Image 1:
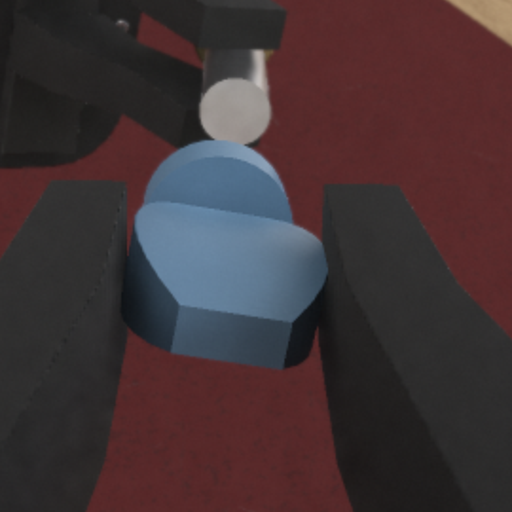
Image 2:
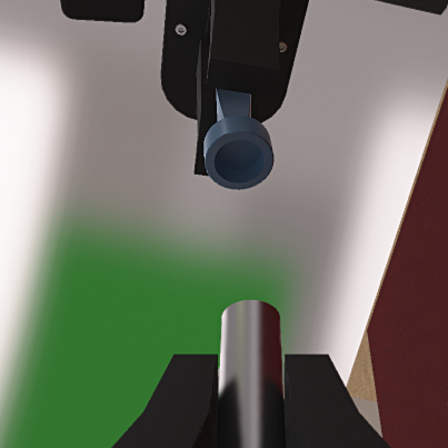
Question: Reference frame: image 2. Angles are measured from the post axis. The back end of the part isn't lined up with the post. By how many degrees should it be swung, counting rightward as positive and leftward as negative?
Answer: +5°
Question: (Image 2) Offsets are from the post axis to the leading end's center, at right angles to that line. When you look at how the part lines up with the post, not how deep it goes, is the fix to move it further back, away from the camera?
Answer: Yes
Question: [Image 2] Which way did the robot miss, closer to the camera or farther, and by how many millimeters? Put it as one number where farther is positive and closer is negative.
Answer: -4 mm
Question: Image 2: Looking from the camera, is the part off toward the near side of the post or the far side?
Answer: Near side
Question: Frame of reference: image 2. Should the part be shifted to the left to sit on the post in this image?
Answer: No
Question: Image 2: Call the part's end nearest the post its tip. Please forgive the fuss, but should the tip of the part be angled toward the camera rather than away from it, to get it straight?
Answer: No
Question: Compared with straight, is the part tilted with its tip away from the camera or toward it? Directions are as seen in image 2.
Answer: It's tilted with its tip toward the camera.
